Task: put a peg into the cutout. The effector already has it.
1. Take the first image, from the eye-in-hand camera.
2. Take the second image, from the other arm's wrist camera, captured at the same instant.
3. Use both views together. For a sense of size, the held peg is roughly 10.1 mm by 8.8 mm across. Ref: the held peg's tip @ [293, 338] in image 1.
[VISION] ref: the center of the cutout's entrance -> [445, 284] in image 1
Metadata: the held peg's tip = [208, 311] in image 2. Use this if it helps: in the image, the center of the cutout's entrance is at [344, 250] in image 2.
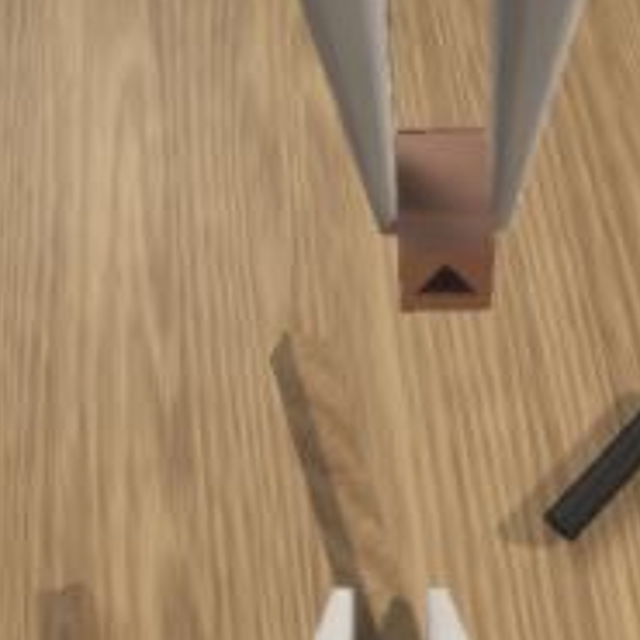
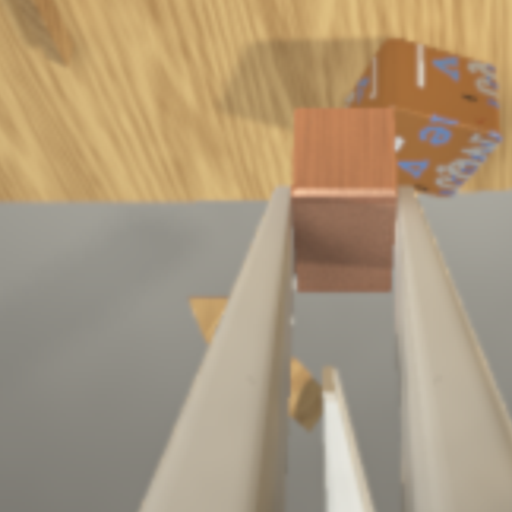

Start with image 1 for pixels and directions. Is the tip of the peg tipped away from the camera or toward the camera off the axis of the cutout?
Toward
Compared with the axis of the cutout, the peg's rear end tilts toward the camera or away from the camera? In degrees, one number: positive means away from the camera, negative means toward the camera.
7
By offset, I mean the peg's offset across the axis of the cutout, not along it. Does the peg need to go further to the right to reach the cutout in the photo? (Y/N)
Y
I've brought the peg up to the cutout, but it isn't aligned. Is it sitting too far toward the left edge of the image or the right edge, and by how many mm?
The left edge, 25 mm
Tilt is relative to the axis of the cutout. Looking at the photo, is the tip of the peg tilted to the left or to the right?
To the left.
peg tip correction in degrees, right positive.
17
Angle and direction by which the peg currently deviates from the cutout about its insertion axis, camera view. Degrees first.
6° counterclockwise
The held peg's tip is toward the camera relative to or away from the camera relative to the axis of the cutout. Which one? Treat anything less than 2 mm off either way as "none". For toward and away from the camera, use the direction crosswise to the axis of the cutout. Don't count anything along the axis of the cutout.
Toward
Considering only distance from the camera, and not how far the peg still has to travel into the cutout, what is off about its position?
It is too close to the camera
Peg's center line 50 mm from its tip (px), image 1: [382, 632]
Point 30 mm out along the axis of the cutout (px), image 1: [451, 442]
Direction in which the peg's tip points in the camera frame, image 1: [-0.30, -0.89, 0.34]
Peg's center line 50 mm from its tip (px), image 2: [294, 393]
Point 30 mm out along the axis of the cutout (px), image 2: [344, 332]
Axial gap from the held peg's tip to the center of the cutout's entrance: 13 mm
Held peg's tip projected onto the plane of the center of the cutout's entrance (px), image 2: [201, 273]
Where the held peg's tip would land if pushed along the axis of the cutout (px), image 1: [296, 271]
